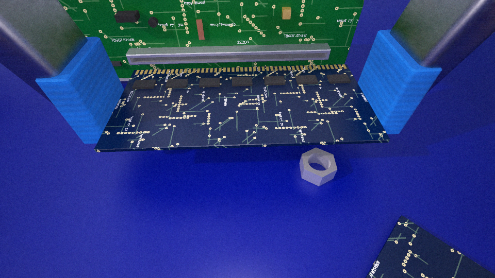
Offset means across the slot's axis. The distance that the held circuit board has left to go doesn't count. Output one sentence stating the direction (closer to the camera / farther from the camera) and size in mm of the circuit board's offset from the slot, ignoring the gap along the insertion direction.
The circuit board is 1.9 mm closer to the camera.
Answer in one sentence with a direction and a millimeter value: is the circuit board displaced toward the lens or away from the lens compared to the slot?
It is displaced 1.9 mm toward the lens.
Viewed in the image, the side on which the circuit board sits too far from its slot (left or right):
Right
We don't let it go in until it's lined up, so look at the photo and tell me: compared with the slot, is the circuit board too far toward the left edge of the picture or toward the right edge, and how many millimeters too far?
Toward the right edge, 5.8 mm
